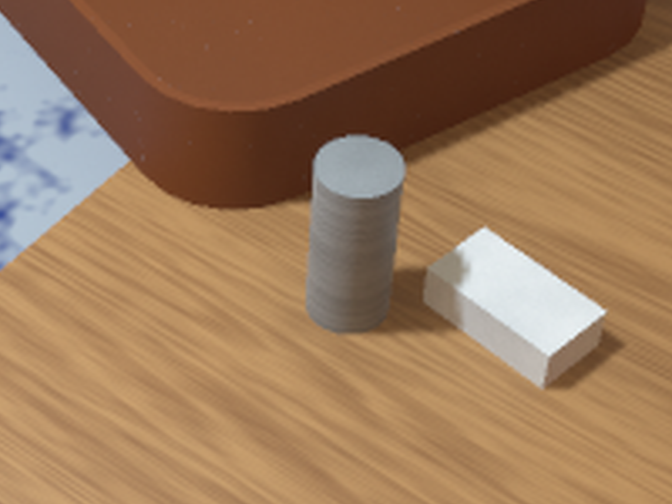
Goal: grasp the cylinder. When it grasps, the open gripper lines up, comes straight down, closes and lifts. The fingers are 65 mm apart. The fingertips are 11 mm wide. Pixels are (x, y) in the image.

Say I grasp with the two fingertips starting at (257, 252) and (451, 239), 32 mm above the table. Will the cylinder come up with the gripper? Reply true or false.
true
